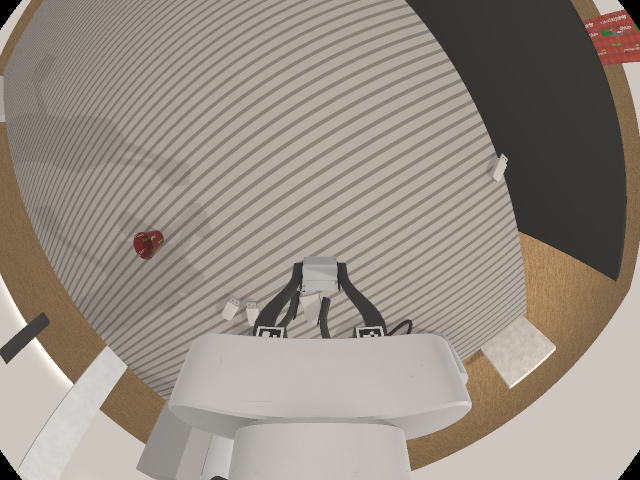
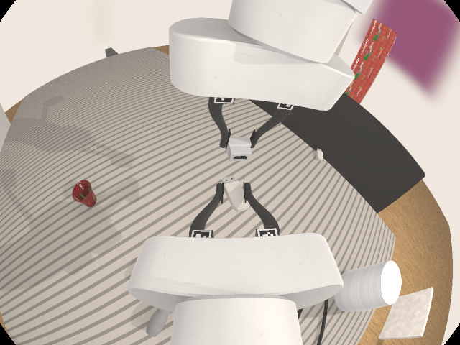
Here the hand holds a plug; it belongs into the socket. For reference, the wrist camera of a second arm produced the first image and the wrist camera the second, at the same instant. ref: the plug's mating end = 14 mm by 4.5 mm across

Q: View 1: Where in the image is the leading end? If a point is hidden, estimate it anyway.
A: (305, 285)
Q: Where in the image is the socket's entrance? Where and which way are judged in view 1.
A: (319, 286)
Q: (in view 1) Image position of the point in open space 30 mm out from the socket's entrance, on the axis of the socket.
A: (319, 313)
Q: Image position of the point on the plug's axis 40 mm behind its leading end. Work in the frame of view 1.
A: (317, 319)
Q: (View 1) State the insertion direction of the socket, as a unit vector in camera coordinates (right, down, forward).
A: [0.00, -0.92, -0.40]
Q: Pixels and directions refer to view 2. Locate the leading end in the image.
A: (227, 177)
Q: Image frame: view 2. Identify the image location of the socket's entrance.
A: (240, 157)
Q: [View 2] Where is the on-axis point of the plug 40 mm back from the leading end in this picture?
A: (242, 208)
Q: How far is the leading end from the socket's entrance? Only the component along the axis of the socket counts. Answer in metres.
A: 0.013 m
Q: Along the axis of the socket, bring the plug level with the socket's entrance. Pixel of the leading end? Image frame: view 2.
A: (225, 167)
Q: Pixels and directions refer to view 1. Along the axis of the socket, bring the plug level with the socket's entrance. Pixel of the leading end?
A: (305, 273)
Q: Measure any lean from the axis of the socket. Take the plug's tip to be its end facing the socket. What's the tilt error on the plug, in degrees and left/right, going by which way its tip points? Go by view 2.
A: 15.9° left
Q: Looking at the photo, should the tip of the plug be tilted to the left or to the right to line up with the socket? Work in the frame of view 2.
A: To the right.
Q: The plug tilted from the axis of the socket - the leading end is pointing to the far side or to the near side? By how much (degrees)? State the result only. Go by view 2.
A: far side, 2.6 degrees
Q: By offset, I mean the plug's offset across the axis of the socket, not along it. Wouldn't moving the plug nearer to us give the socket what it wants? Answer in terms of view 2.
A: Yes
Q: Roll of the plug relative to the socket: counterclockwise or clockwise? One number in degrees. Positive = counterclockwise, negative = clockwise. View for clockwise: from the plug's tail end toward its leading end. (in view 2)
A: -1.1
